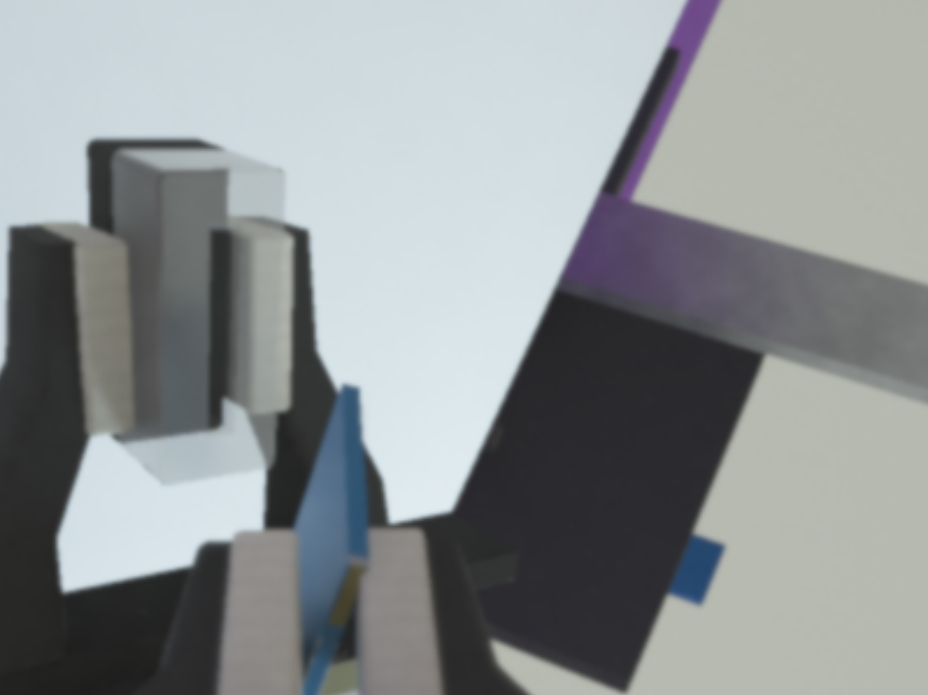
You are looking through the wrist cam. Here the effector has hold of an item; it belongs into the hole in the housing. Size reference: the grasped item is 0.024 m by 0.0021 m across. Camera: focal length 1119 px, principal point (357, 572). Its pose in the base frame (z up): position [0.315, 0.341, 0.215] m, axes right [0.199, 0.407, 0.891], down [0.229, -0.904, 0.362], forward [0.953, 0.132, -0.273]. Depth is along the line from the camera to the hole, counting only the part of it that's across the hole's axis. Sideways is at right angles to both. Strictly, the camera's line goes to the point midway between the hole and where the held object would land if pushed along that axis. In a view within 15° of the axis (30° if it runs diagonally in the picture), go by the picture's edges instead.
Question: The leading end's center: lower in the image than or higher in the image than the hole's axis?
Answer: lower
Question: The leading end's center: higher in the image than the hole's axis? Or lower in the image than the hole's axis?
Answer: lower
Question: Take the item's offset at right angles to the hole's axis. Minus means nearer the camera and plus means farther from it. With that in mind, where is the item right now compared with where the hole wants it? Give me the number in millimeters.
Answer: +12.6 mm
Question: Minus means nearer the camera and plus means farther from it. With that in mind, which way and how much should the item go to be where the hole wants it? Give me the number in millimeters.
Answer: -12.6 mm
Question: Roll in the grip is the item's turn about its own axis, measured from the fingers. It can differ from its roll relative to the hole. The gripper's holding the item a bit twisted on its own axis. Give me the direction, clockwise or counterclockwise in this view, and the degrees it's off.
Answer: Clockwise, 16°
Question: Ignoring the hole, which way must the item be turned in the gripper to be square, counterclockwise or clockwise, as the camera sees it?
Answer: It must be turned counterclockwise in the gripper.
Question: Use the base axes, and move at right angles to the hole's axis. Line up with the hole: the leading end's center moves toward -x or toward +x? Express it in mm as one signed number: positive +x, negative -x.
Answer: -11.9
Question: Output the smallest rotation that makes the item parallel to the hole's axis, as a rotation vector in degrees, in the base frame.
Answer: [-26, 15, -10]
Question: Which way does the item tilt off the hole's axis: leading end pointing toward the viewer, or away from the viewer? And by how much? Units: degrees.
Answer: 18 deg away
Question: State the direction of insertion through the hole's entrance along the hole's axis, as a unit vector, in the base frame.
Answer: [0.48, 0.27, -0.83]
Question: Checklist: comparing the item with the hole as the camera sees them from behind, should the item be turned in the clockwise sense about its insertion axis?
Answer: No
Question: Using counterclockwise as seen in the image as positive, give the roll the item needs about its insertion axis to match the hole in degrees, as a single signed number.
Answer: 8
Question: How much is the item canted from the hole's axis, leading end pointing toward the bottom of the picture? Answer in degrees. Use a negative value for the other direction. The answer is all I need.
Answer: -27
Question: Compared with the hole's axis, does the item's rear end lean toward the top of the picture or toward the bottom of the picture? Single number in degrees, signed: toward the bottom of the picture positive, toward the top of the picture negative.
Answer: 27
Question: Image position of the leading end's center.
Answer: (323, 467)
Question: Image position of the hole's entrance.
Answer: (222, 334)
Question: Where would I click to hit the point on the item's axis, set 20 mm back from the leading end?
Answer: (324, 576)
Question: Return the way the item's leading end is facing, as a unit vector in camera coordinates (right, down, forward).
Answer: [-0.03, -0.65, 0.76]
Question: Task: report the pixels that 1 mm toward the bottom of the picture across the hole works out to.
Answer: 8.3
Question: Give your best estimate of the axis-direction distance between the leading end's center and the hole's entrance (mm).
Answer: 14.9
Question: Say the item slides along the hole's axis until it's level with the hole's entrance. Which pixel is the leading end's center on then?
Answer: (264, 425)
